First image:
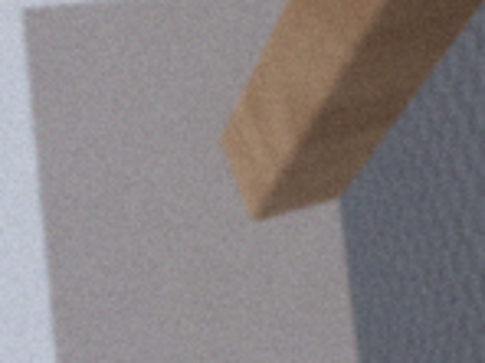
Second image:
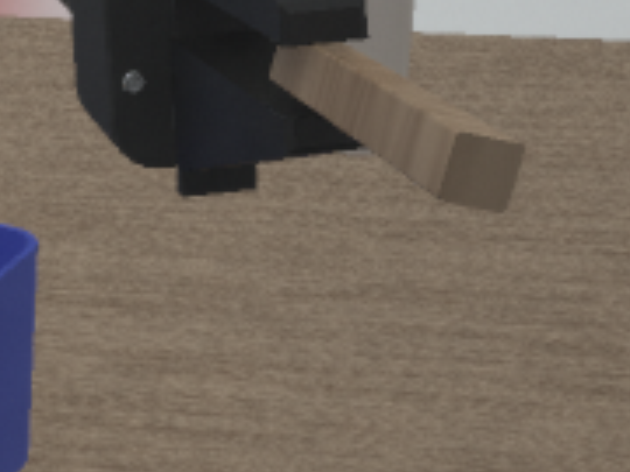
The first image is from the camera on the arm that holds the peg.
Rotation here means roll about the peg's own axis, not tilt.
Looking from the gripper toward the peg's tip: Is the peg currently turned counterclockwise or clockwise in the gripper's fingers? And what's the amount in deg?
Counterclockwise, 18°
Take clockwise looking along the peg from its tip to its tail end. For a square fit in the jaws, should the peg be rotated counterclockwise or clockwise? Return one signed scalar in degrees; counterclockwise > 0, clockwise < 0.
18
